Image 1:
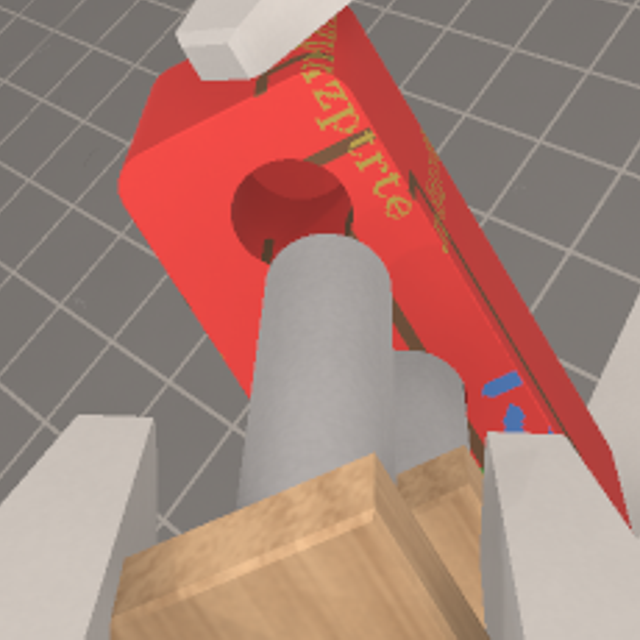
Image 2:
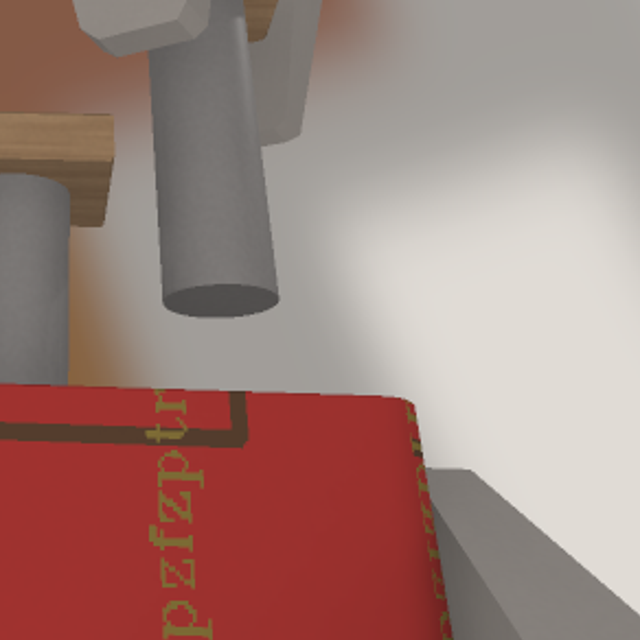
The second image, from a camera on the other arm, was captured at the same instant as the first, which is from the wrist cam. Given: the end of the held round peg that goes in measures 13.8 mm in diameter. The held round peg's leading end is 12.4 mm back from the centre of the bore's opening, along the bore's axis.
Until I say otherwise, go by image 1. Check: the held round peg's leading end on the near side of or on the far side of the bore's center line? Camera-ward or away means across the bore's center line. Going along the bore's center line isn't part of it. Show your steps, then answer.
Image 1: tip at (328, 289), bore at (291, 214)
Image 2: tip at (220, 301), bore at (256, 417)
Let g be the gap along the axis, d the offset away from image 1's camera, and s the offset to the right in image 1
s ≈ 4.8 mm
In image 1 it looks 7.3 mm out along the axis: 0.51 g + 0.86 d - 0.02 s = 7.3
In image 2 it looks 12.9 mm out along the axis: 0.98 g - 0.07 d + 0.17 s = 12.9
Solving: g = 12.4 mm, d = 1.2 mm
Final answer: Far side
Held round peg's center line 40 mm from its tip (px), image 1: (312, 593)
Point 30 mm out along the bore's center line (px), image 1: (273, 381)
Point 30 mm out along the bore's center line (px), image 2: (235, 176)
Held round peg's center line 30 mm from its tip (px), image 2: (200, 82)
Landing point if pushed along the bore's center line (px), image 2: (228, 410)
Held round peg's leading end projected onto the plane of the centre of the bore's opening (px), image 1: (331, 228)
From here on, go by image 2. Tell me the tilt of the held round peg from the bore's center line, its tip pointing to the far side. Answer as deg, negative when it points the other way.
0
